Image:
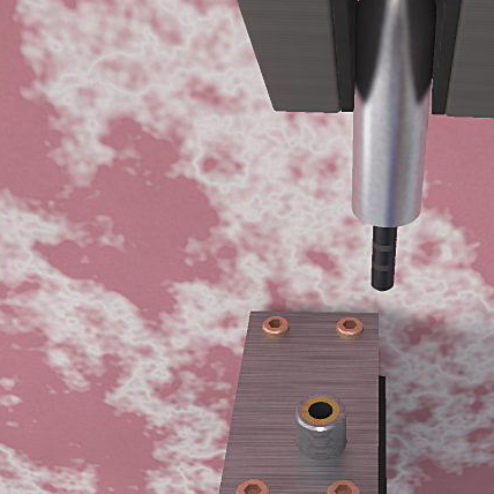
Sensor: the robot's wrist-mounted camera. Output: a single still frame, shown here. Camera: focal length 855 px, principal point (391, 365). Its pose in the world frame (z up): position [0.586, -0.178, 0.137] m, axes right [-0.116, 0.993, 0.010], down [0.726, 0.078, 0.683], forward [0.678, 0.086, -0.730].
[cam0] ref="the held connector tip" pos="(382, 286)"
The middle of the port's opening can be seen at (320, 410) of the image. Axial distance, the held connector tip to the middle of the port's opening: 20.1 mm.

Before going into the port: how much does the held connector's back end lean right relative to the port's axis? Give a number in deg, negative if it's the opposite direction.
1
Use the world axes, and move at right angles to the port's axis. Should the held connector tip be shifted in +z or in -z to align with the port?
+z
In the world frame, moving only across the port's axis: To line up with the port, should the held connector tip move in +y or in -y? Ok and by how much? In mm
9.5 mm -y
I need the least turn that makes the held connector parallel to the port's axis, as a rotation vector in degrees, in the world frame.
[0, 0, 1]
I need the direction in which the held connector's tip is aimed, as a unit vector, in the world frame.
[1.00, 0.07, 0.00]
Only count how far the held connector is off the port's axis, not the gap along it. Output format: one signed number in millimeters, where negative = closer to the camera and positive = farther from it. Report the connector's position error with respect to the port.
6.6
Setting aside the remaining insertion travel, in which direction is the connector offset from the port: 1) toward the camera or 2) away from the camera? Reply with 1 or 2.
2
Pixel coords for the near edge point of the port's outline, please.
(320, 419)
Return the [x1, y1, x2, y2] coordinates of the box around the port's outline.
[308, 401, 332, 419]
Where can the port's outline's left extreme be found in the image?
(308, 410)
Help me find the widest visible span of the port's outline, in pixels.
25
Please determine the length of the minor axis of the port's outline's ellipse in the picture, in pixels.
18
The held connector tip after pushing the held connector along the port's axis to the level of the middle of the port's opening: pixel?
(379, 381)
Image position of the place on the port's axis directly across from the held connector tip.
(316, 314)
